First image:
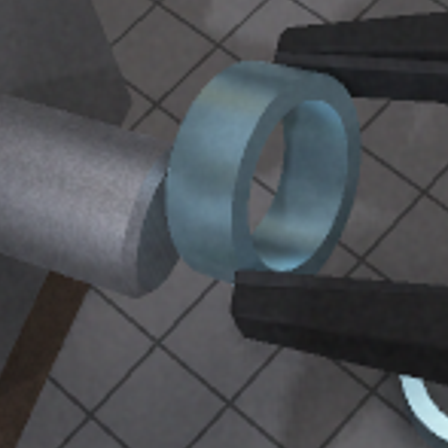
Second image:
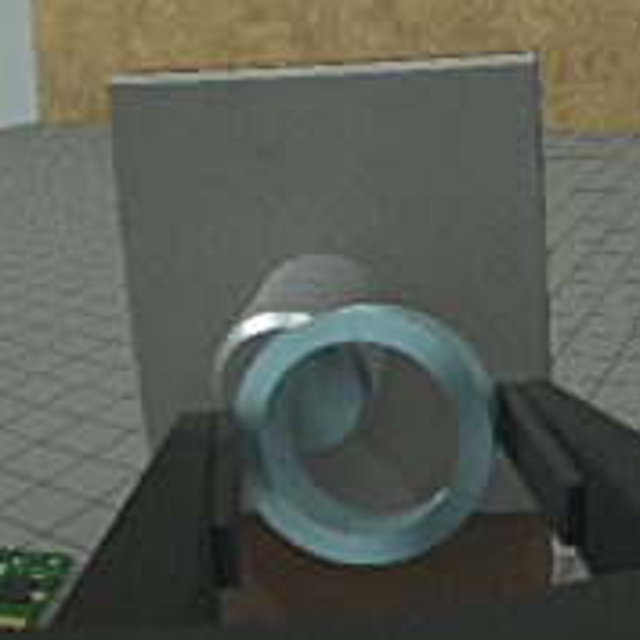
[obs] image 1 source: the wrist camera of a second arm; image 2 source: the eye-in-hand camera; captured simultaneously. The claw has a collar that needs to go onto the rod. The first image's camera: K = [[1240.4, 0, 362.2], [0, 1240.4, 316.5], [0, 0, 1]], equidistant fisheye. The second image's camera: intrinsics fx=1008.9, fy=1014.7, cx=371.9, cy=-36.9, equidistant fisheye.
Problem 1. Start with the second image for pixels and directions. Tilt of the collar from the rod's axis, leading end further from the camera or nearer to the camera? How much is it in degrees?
Further, 13°
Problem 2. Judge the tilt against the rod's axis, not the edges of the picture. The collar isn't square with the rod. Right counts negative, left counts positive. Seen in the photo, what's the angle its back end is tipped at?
11°
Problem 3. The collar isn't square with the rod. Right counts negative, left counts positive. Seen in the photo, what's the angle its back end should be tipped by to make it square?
-11°
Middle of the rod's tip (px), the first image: (168, 225)
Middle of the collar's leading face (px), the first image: (235, 169)
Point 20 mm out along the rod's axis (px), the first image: (289, 263)
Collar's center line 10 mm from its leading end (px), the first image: (287, 182)
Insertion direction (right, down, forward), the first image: [-0.94, -0.30, 0.18]
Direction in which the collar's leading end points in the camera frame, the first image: [-0.85, -0.27, 0.45]
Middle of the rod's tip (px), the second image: (289, 392)
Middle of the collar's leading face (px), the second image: (378, 424)
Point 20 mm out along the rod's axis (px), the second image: (260, 452)
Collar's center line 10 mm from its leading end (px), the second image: (362, 436)
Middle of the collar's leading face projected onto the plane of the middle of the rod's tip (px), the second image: (381, 409)
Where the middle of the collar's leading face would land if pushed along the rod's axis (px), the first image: (206, 160)
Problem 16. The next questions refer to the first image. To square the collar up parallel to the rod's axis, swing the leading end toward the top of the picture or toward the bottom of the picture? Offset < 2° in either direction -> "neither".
neither
